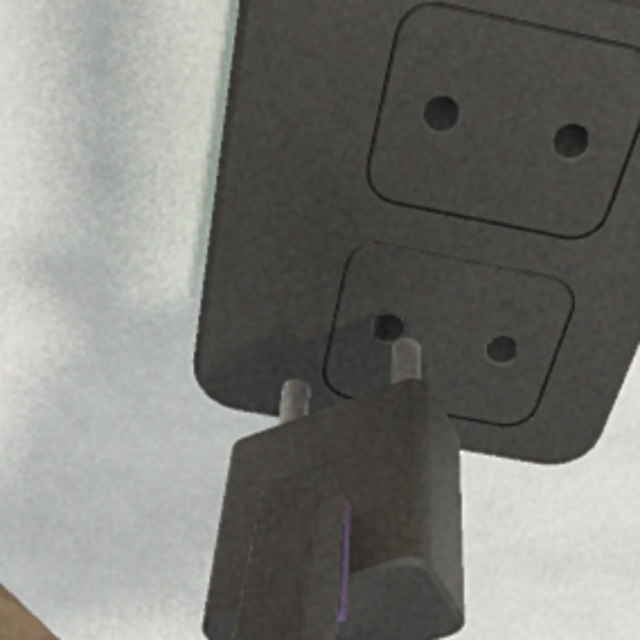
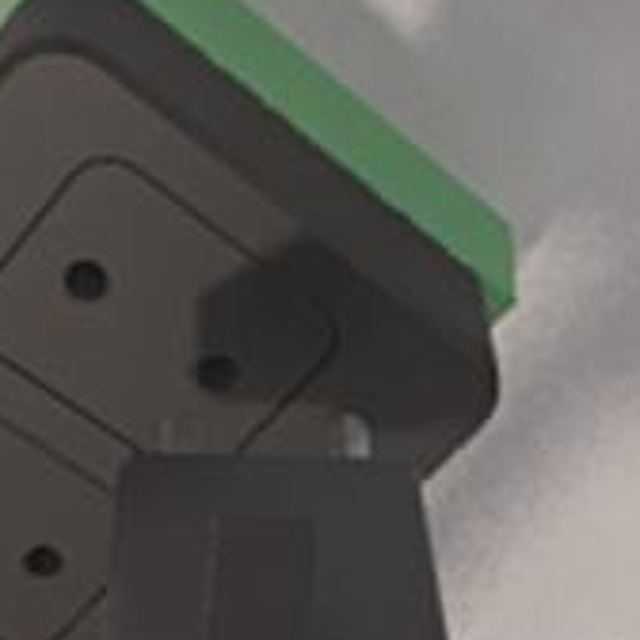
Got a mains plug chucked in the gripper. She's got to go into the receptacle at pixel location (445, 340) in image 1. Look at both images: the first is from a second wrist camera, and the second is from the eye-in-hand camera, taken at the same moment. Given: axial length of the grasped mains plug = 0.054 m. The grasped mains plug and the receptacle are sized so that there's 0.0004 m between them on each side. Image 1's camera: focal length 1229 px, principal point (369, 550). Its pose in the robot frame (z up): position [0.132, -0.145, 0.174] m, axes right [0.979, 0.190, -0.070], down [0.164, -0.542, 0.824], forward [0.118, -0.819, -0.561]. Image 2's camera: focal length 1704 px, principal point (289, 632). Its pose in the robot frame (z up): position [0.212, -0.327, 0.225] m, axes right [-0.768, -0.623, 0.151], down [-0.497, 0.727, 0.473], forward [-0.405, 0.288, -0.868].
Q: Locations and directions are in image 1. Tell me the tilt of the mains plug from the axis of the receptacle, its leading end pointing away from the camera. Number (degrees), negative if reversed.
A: -3
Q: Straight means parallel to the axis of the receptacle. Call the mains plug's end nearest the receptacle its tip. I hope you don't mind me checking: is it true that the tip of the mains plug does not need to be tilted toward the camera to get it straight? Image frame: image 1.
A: Yes
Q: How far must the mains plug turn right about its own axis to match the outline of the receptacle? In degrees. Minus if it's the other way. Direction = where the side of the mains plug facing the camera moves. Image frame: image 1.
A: 37
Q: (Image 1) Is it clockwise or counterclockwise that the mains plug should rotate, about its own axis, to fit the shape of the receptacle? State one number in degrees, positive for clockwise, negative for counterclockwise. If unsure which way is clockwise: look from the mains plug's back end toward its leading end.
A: 37
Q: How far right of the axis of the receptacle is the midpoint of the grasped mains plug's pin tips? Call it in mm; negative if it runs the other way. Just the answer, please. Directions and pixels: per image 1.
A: -15.0
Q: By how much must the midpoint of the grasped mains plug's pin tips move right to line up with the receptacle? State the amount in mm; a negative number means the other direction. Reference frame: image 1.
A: 15.0
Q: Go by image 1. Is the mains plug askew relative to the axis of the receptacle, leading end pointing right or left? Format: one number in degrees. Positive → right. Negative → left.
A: 0
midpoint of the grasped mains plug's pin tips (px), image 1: (350, 367)
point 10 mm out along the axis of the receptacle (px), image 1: (446, 375)
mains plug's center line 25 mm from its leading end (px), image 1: (342, 475)
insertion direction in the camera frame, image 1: [0.02, -0.68, 0.74]
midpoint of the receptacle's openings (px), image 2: (153, 329)
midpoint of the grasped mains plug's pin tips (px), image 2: (264, 427)
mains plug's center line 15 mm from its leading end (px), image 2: (267, 497)
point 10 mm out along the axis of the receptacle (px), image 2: (148, 373)
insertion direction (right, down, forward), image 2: [0.00, -0.63, 0.78]
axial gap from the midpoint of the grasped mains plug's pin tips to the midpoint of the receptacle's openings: 9.1 mm
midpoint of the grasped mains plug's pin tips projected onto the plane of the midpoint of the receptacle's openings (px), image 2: (265, 386)
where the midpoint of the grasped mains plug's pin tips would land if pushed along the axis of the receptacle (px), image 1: (352, 335)
